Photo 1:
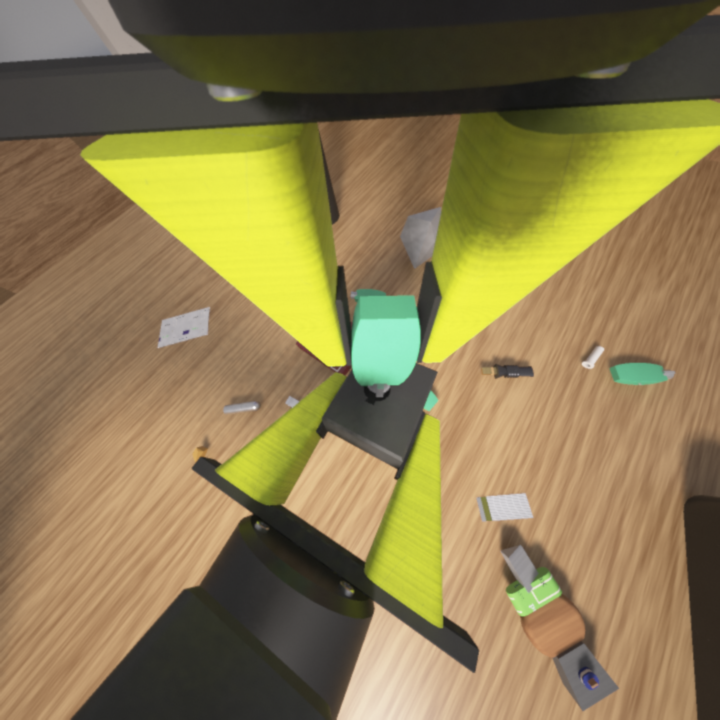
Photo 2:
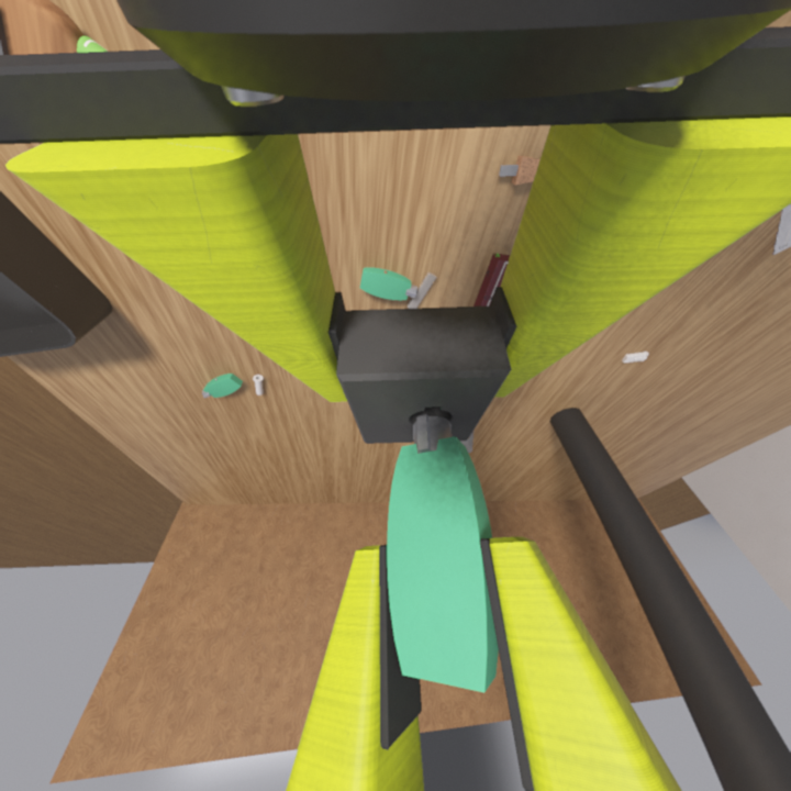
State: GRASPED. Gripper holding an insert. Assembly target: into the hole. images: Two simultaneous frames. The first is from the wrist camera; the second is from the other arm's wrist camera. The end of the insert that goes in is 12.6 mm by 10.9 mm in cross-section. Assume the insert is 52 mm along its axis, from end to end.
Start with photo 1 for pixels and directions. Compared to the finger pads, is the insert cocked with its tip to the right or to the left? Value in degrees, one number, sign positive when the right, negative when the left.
-2

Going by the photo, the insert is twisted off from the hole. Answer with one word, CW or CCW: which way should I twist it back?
CW

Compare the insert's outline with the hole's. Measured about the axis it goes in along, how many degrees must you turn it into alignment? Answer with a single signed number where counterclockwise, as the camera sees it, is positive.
-28 degrees

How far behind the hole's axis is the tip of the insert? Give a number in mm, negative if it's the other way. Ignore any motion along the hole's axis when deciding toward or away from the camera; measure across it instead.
2.7

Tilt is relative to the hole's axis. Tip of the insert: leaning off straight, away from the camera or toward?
Away

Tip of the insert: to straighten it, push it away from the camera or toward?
Toward

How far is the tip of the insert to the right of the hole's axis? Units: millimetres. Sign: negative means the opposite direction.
0.5
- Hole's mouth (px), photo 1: (377, 388)
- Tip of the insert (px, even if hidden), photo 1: (378, 382)
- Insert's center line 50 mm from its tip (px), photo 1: (387, 311)
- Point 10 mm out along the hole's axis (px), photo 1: (378, 378)
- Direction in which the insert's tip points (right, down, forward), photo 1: [0.00, 0.52, 0.85]
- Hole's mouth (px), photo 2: (430, 419)
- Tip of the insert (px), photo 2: (431, 424)
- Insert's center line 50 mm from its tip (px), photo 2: (448, 662)
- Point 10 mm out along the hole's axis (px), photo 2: (433, 453)
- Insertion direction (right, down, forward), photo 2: [-0.02, -0.86, 0.51]
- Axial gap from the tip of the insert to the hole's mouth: 0.5 mm
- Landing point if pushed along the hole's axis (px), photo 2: (431, 422)
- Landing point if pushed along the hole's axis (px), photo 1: (378, 383)

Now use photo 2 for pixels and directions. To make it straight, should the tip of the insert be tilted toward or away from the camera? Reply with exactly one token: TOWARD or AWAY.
TOWARD

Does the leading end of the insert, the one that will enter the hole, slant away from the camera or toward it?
away
